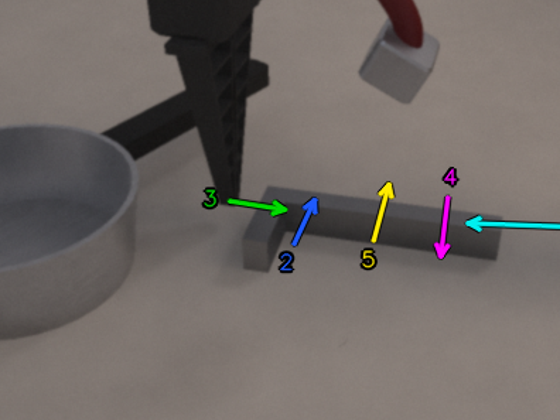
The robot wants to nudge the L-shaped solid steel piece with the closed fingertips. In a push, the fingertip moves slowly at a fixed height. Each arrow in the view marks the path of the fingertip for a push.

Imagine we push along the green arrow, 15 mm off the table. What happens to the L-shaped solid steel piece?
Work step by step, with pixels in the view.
The push goes from [229, 201] to [284, 209].
In the view, it goes mostly right.
The center of mass is at [354, 225]. Projected to the push's height, it's at [355, 220].
The push's line passes through the center of mass.
Pushing right, through the center of mass, slides it with almost no turn.
Answer: It slides along with almost no turn.
